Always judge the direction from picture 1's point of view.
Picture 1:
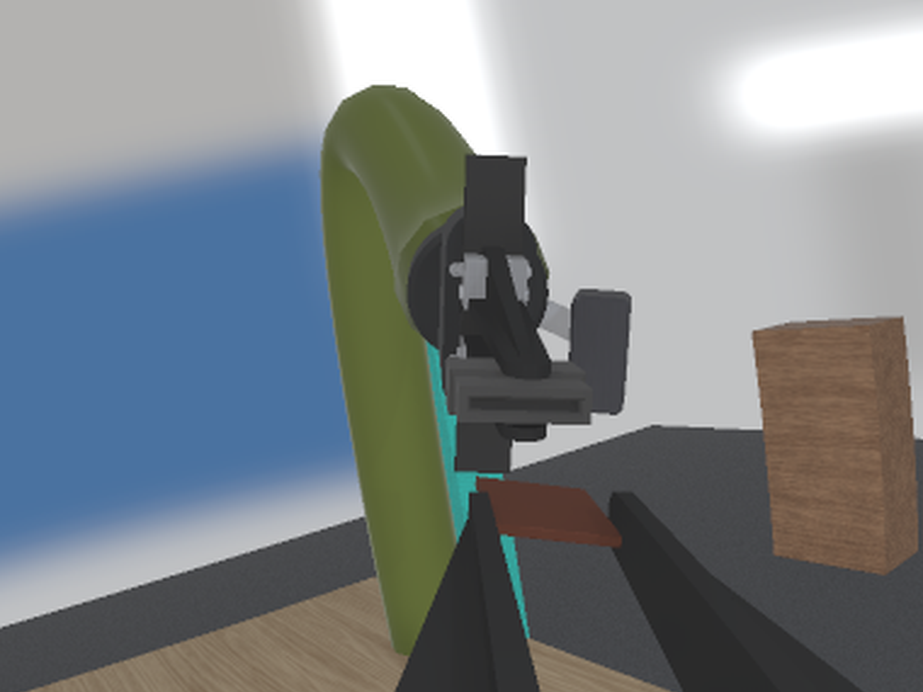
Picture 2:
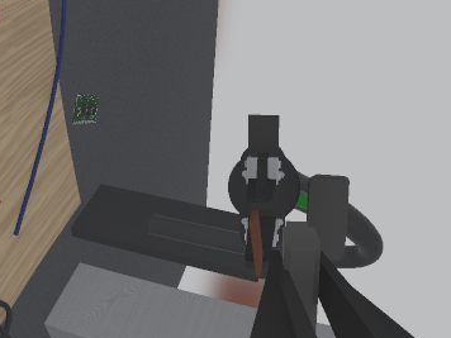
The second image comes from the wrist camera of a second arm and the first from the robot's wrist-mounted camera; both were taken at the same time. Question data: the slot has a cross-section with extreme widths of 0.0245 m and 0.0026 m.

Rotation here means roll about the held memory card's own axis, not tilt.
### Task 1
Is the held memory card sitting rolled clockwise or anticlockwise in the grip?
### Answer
Clockwise
